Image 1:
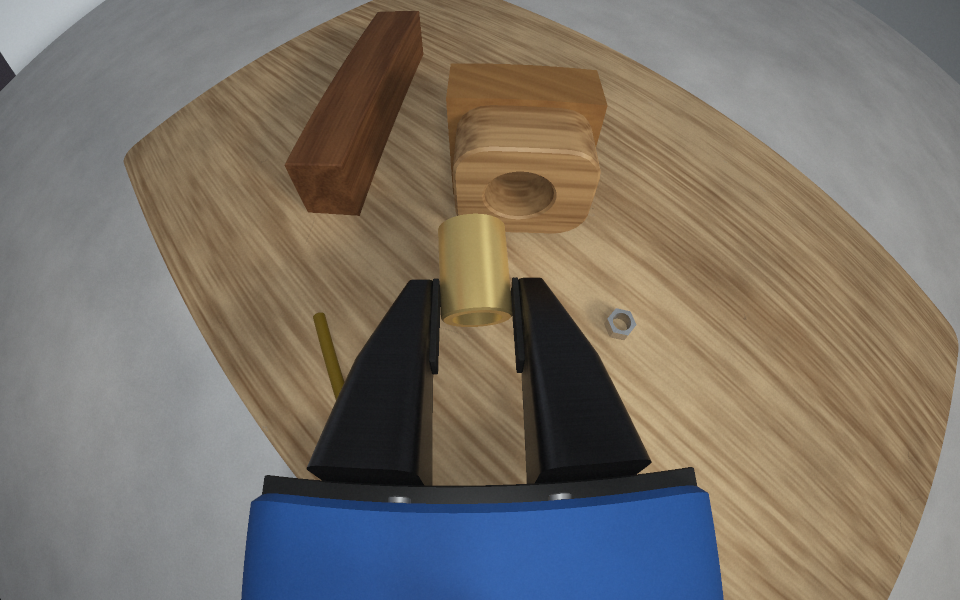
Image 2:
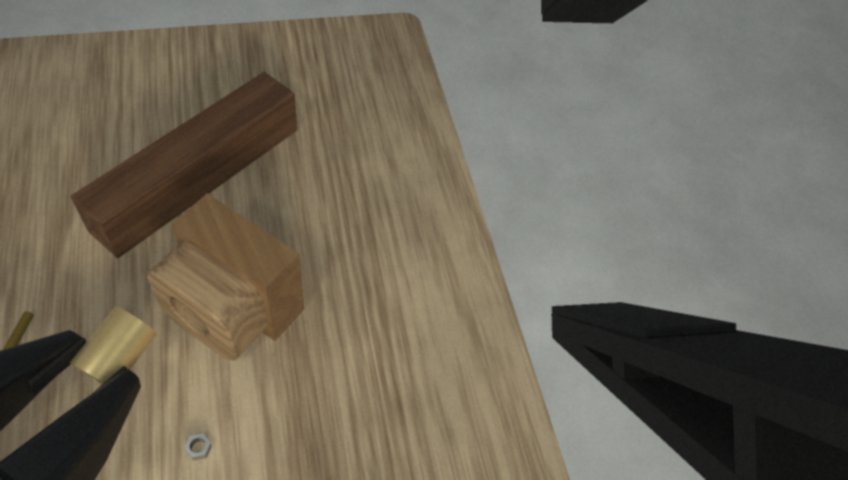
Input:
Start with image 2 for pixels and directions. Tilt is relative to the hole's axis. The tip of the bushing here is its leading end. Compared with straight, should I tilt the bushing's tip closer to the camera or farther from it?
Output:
Farther from the camera.
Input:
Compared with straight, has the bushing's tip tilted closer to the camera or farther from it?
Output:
Closer to the camera.
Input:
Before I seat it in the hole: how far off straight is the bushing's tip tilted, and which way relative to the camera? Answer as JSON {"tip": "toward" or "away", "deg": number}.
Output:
{"tip": "toward", "deg": 6}
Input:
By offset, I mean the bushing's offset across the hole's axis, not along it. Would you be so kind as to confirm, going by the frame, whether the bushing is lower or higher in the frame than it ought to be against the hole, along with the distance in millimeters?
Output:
Higher, 14.7 mm
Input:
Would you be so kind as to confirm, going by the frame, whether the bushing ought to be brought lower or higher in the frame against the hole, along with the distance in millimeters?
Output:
Lower, 14.7 mm
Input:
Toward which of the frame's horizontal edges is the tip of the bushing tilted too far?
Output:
Toward the top edge
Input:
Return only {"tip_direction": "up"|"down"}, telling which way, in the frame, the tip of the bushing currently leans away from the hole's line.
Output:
{"tip_direction": "up"}
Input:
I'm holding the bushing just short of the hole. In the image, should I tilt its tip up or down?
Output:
Down
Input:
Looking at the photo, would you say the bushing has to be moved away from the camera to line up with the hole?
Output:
No
